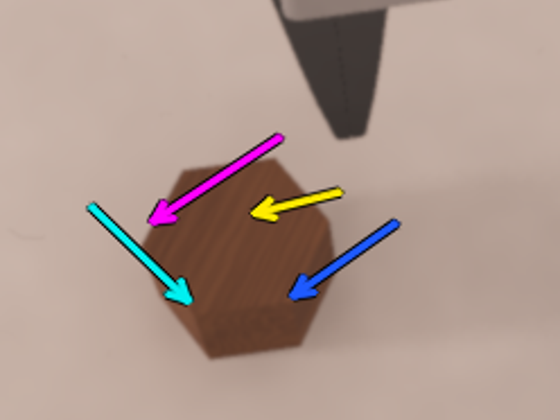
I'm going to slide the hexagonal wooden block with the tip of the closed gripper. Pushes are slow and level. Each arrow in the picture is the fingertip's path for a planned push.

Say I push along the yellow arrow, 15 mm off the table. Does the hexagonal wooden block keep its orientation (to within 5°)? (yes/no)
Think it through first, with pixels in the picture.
The push goes from (338, 192) to (255, 213).
In the picture, it goes mostly left.
The center of mass is at (242, 259). Projected to the push's height, it's at (244, 266).
The push's line passes above the center of mass.
Pushing left, above the center of mass, turns it counterclockwise.
Answer: no
